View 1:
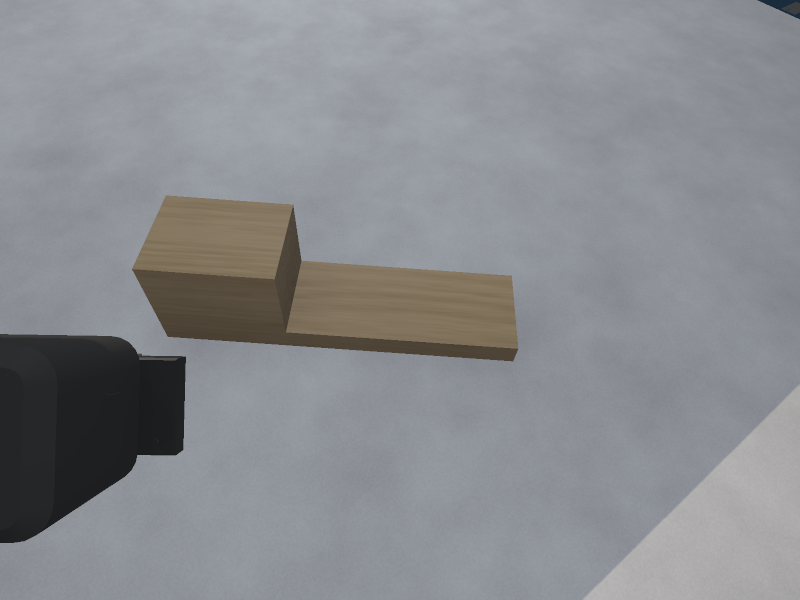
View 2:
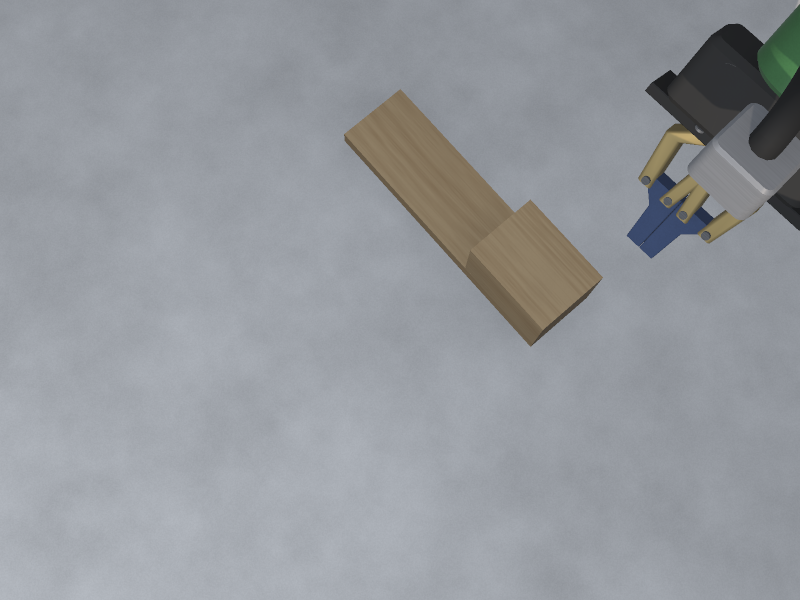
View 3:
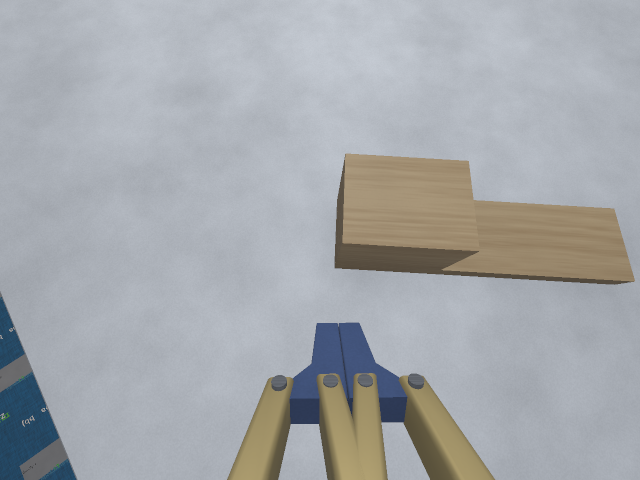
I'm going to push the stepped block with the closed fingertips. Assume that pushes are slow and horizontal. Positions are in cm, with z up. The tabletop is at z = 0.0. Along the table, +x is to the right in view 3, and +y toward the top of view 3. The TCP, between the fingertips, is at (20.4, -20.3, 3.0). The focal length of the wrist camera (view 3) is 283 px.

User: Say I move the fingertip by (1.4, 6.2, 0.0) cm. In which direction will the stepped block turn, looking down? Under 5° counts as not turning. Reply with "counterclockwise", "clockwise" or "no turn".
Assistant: clockwise
